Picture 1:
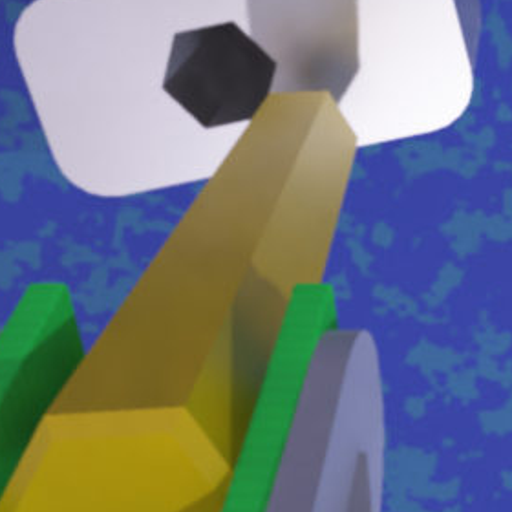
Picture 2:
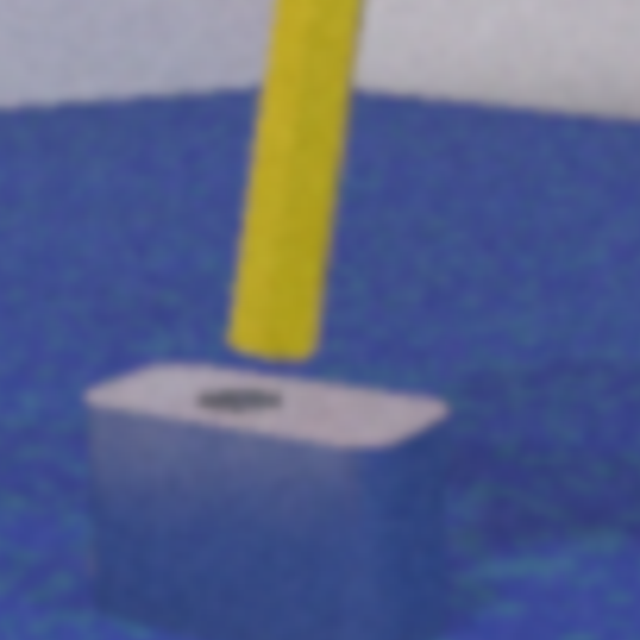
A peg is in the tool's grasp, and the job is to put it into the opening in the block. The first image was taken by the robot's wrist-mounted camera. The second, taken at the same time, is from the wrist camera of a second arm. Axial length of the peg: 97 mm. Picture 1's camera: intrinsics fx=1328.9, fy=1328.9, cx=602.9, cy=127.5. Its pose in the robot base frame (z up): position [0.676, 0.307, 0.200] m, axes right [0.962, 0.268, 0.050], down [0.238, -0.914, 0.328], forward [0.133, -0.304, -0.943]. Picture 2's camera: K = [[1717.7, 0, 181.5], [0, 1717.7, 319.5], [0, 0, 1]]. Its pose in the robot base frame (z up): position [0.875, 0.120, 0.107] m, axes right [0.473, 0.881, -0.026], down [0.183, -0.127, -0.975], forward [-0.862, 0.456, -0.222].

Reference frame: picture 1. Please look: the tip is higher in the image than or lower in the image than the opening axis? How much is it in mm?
5 mm lower

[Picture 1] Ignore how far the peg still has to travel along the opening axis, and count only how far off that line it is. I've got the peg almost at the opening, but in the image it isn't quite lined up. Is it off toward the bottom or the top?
bottom

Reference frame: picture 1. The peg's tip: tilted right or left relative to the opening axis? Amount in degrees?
4 degrees left

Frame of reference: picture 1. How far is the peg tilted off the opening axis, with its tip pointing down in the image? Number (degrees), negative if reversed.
+8

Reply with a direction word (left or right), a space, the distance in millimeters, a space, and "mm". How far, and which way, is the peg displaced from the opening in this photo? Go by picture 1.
right 12 mm

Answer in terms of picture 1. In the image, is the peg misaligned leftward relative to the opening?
No

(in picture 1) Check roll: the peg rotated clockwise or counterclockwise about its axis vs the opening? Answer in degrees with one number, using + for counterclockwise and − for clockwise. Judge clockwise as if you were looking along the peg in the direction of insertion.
-11

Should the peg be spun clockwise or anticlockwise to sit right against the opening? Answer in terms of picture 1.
anticlockwise
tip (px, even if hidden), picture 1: [302, 138]
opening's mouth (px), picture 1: [219, 75]
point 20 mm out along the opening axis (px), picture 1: [179, 127]
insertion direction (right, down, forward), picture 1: [-0.05, -0.33, 0.94]
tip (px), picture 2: [272, 352]
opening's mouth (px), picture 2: [239, 400]
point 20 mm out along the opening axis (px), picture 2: [236, 274]
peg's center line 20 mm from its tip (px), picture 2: [290, 219]
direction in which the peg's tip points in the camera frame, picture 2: [-0.13, 0.98, 0.18]
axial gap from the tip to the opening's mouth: 10 mm
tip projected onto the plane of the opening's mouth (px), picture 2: [273, 420]
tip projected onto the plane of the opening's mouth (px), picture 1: [315, 111]
